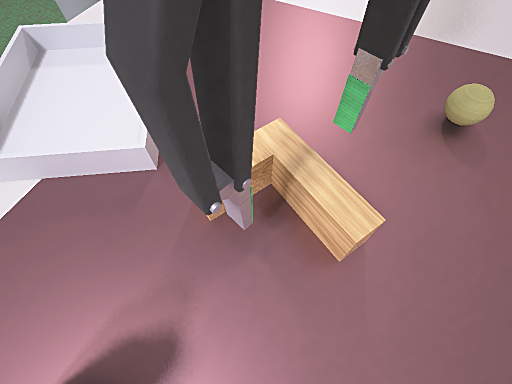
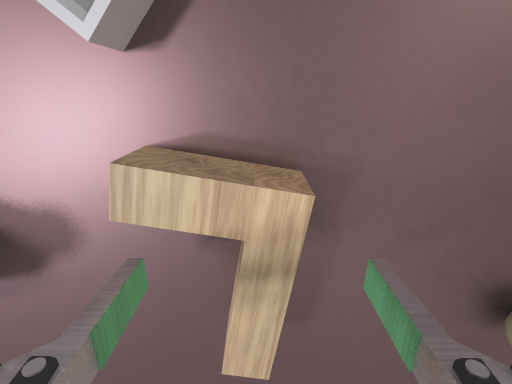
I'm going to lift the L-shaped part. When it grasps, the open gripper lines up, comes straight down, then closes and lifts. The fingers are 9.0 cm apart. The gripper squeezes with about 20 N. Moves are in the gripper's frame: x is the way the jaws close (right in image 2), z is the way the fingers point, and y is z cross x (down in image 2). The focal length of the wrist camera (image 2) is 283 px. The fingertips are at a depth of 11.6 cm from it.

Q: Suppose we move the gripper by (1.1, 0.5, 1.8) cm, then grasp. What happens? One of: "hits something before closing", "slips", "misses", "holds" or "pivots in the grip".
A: holds

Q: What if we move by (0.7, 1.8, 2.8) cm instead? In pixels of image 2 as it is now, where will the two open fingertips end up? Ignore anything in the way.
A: (183, 269) and (354, 270)

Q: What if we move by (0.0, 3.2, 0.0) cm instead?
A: (155, 333) and (356, 334)

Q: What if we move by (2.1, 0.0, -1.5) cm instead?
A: (189, 299) and (439, 300)
